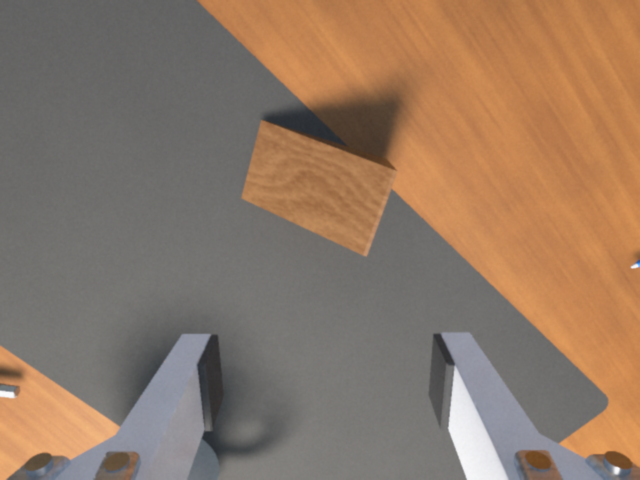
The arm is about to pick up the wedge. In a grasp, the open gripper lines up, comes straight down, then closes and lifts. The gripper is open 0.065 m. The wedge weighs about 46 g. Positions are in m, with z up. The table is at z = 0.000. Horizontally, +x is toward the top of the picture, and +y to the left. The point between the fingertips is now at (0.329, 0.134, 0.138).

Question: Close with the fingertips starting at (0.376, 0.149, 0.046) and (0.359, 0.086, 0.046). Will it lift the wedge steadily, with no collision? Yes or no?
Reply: No
